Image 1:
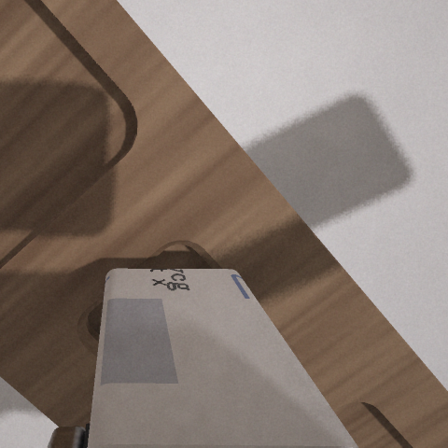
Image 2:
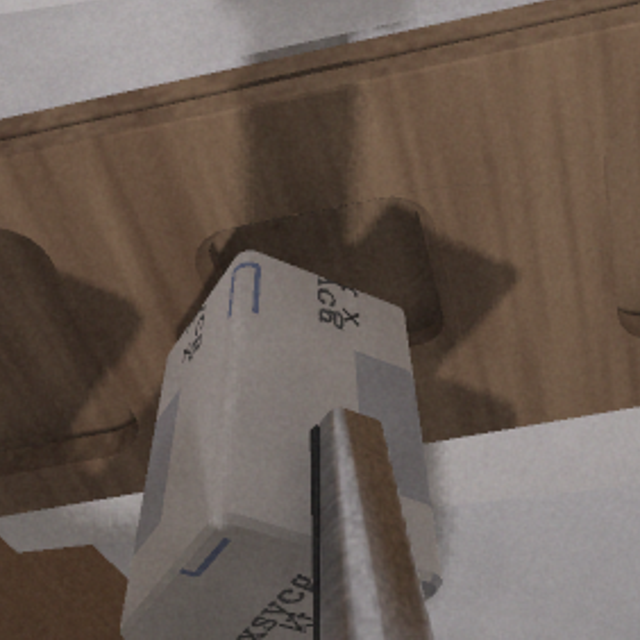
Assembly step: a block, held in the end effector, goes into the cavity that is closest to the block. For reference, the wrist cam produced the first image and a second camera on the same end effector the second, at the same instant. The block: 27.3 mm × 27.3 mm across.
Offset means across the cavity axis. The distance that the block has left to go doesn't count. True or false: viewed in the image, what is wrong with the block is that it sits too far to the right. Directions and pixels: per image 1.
False

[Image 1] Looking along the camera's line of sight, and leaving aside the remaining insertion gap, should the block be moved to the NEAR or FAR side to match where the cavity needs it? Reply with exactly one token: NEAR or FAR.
FAR
